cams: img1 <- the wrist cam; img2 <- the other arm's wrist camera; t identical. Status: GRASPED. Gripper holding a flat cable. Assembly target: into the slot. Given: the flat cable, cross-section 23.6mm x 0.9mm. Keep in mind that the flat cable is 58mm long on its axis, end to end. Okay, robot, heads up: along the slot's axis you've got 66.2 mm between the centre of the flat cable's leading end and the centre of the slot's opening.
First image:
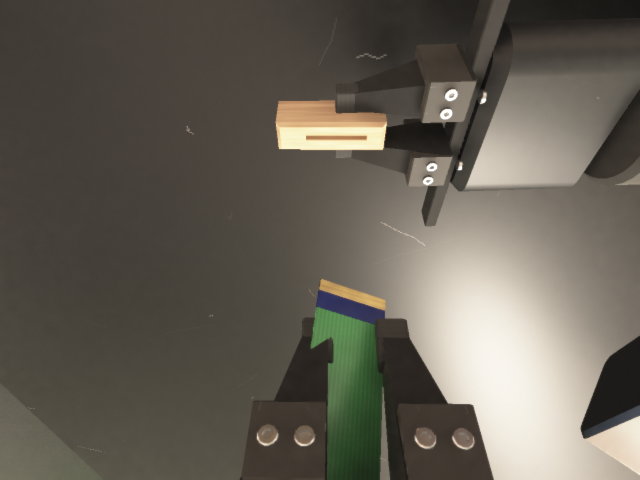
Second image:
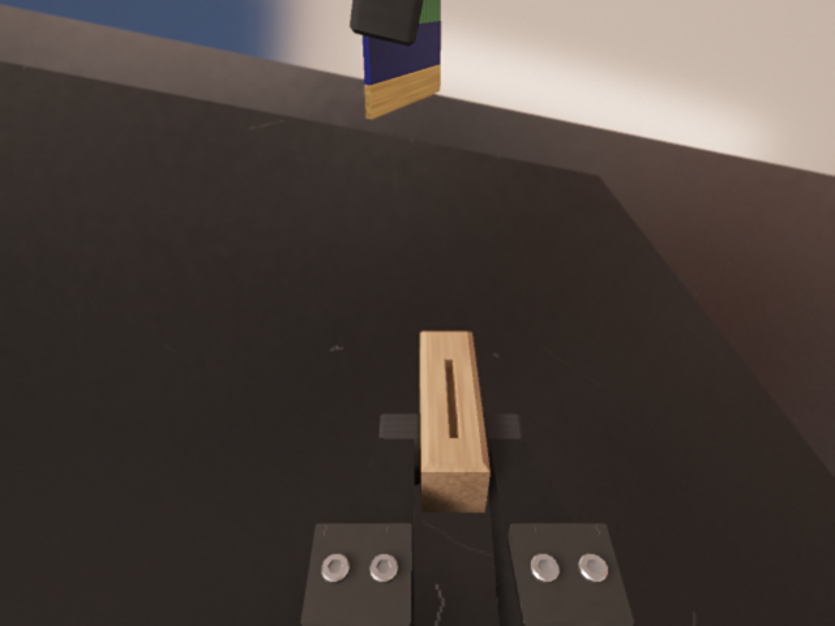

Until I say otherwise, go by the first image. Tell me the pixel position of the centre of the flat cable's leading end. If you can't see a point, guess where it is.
(353, 290)
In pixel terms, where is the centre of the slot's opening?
(336, 138)
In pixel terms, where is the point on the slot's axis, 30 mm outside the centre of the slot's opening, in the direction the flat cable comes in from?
(336, 190)
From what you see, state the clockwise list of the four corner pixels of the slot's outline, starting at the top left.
(306, 136), (366, 136), (366, 140), (306, 140)
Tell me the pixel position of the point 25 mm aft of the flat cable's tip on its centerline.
(347, 364)
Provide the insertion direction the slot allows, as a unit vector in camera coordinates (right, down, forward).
[0.02, -0.79, 0.61]
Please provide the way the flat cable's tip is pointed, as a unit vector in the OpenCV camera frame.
[0.12, -0.79, 0.60]
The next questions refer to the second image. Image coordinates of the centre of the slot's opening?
(451, 394)
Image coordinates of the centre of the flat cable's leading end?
(407, 103)
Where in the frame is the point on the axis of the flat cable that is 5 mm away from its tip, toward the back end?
(407, 65)
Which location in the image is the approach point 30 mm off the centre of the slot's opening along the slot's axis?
(457, 287)
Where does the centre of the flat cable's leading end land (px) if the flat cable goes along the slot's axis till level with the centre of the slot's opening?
(411, 412)
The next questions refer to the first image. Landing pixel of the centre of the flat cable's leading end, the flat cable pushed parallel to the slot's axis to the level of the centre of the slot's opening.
(348, 155)
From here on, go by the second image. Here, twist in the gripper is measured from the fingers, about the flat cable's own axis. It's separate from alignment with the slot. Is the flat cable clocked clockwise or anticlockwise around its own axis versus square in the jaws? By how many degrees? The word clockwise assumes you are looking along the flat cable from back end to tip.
24 deg clockwise
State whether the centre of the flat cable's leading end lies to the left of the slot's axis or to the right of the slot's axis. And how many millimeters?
9.1 mm left
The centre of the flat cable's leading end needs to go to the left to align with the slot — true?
no
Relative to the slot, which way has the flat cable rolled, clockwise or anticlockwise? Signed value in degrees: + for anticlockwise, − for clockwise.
-24
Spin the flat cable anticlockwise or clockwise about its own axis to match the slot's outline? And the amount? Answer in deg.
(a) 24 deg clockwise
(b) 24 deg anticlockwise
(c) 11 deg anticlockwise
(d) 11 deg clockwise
b
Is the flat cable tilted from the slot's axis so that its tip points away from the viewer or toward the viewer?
toward
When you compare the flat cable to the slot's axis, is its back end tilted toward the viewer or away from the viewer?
away
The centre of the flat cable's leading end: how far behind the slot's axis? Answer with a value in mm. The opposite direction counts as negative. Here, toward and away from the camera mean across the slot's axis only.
-5.8
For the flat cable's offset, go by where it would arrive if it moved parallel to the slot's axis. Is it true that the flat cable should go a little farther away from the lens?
Yes
